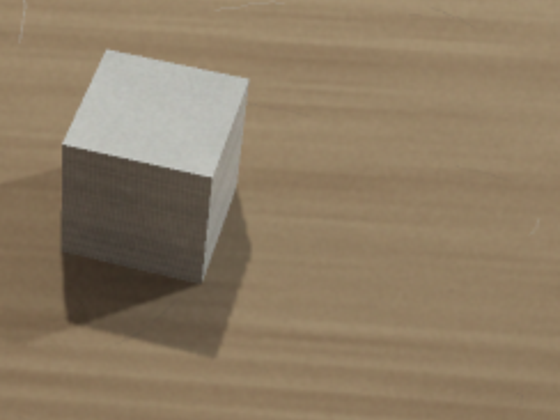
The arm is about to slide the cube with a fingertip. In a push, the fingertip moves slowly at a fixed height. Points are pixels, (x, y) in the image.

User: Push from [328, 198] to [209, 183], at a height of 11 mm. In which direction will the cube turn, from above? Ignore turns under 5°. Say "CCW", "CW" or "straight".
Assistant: straight
